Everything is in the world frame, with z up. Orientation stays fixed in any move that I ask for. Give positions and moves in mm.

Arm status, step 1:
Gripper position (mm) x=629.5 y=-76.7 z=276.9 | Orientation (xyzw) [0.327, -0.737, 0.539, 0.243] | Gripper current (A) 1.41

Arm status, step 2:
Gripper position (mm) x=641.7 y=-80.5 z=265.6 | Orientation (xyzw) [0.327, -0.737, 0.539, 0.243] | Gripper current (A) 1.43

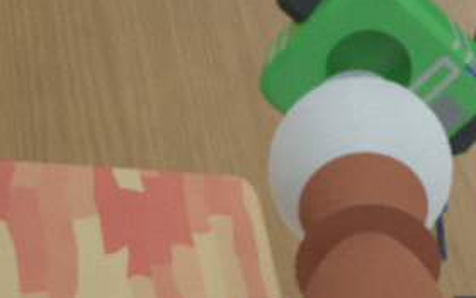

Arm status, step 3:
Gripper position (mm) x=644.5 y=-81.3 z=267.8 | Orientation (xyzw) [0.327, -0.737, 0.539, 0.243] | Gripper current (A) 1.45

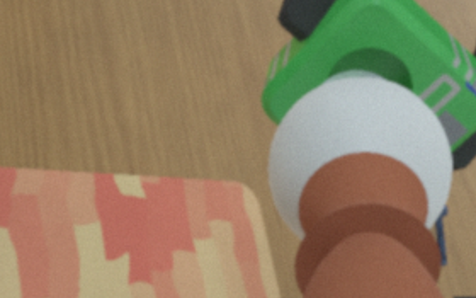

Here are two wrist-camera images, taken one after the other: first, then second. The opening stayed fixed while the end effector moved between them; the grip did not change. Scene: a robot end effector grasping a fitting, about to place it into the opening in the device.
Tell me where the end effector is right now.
x=644.5 y=-81.3 z=267.8
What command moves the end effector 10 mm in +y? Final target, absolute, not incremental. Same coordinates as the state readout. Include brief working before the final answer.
Now at x=644.5 y=-81.3 z=267.8
Move by x=0.0 y=10.0 z=0.0
x: 644.5 + 0.0 = 644.5
y: -81.3 + 10.0 = -71.3
z: 267.8 + 0.0 = 267.8
Answer: x=644.5 y=-71.3 z=267.8
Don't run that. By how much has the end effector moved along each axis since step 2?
x=2.8 y=-0.8 z=2.2
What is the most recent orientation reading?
[0.327, -0.737, 0.539, 0.243]
